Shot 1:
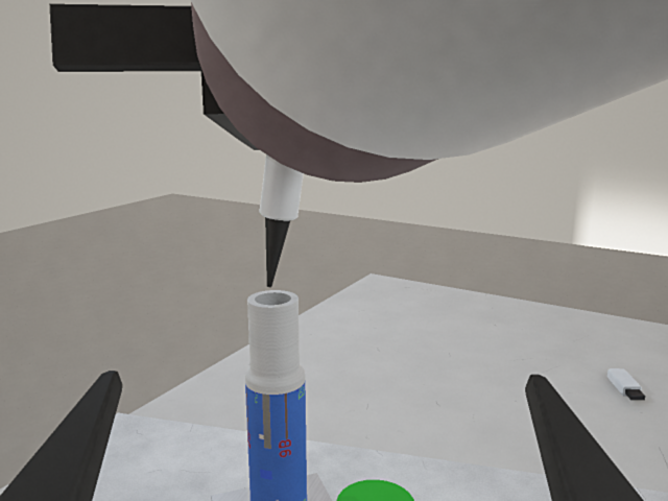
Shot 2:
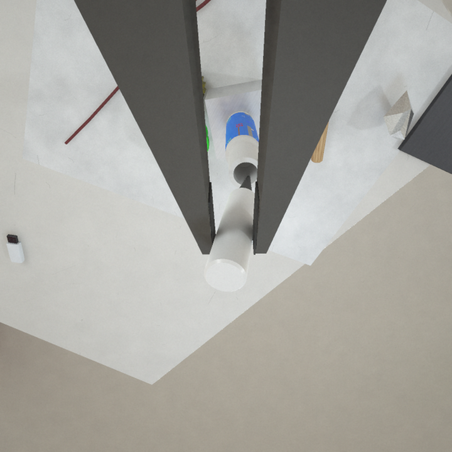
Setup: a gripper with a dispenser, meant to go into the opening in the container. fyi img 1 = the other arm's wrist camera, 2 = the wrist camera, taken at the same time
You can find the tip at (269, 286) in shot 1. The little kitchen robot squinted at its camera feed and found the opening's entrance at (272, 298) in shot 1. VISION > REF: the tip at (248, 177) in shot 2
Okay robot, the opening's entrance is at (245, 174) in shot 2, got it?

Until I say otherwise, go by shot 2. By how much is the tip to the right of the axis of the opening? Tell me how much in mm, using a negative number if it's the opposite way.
1.5
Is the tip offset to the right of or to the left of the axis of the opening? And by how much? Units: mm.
right, 1.5 mm
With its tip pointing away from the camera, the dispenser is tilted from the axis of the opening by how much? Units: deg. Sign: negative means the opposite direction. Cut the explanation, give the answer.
1
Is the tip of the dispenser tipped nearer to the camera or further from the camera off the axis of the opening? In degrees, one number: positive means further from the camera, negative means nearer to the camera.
1
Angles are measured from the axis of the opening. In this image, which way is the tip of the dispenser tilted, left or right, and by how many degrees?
Right, 8 degrees
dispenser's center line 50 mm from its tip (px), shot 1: (283, 174)
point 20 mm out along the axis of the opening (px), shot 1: (271, 255)
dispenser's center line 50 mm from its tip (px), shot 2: (238, 217)
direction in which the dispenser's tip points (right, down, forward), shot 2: [0.14, -0.54, 0.83]
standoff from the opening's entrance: 5.9 mm
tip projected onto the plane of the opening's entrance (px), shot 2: (248, 173)
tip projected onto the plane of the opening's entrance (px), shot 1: (269, 299)
